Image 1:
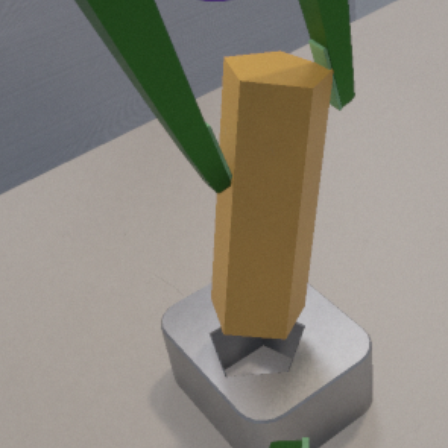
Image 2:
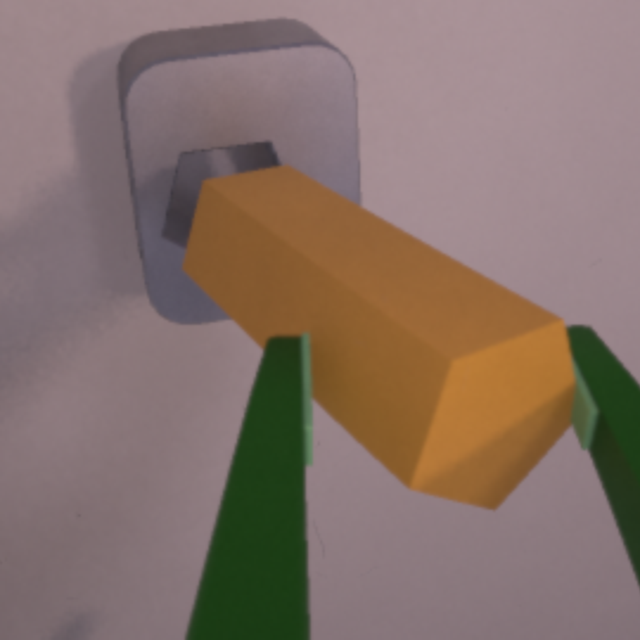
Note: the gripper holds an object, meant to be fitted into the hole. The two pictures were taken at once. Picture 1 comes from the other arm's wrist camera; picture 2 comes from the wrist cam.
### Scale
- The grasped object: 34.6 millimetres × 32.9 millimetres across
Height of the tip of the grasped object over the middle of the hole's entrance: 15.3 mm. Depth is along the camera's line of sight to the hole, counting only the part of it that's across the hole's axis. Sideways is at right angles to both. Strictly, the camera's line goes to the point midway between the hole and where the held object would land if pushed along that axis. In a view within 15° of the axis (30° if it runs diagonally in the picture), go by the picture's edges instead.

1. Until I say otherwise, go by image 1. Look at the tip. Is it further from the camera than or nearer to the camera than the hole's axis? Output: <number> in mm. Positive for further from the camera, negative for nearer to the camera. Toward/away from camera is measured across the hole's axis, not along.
0.2

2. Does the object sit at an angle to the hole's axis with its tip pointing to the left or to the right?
Left

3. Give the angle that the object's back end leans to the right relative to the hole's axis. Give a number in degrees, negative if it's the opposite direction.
11

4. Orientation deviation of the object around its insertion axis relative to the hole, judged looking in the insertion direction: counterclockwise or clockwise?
clockwise

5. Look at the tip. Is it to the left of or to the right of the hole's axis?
Right

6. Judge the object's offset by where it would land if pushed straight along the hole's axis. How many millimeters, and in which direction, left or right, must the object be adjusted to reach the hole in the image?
1.6 mm, left

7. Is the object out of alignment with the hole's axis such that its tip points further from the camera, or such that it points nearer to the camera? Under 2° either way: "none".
Nearer
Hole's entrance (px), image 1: (257, 341)
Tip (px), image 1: (257, 311)
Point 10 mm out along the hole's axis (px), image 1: (254, 322)
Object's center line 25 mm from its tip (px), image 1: (262, 252)
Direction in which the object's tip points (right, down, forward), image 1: [-0.11, 0.88, 0.46]
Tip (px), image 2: (249, 231)
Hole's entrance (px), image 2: (231, 205)
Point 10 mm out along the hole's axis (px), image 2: (238, 221)
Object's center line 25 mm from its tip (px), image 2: (299, 270)
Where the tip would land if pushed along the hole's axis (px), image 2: (237, 206)
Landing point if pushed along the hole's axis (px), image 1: (261, 340)

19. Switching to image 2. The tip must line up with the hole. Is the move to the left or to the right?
Left

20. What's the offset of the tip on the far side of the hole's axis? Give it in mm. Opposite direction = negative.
1.1

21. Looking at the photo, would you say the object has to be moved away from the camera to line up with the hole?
No
